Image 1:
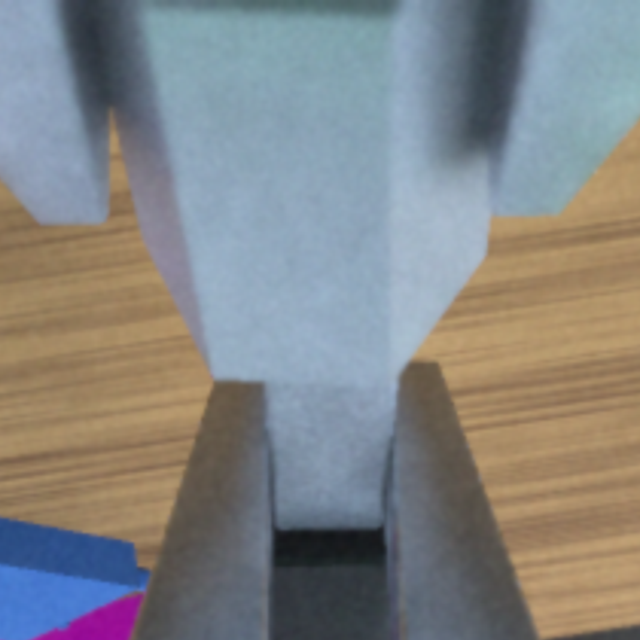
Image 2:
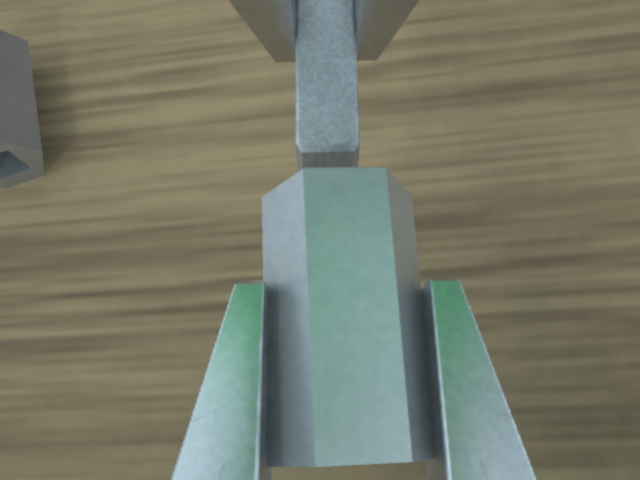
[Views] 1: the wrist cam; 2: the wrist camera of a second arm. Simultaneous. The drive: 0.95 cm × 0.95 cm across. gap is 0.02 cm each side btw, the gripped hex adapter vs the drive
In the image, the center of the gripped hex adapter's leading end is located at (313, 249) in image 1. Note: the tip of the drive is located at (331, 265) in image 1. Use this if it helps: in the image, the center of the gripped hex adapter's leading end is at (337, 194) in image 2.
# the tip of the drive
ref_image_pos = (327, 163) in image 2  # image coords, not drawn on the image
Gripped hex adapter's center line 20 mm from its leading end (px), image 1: (299, 57)
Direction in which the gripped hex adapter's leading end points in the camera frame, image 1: [0.06, 0.26, 0.96]
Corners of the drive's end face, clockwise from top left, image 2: (300, 152), (355, 151), (353, 173), (303, 174)
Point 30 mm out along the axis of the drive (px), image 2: (331, 362)
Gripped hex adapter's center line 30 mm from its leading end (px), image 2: (350, 407)
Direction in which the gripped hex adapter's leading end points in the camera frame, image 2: [-0.05, -0.95, 0.32]
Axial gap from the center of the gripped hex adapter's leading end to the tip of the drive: 6.0 mm
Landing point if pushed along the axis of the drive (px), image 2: (336, 156)
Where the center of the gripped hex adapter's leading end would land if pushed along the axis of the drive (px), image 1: (313, 295)

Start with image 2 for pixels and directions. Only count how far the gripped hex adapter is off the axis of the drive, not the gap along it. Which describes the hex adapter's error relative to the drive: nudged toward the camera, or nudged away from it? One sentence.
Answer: It's nudged toward the camera.

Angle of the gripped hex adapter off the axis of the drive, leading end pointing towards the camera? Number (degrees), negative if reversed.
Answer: 0

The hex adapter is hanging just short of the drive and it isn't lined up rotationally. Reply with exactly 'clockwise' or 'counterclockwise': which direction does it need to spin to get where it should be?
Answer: clockwise

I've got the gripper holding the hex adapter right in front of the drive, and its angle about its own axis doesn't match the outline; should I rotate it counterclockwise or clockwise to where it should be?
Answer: Rotate it 25° clockwise.

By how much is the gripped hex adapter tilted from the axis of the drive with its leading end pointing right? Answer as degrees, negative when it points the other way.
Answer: -2

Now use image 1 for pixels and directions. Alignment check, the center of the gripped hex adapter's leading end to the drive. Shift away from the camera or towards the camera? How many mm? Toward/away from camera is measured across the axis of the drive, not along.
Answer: Away, 2.2 mm

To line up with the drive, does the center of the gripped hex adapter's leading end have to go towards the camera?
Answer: No
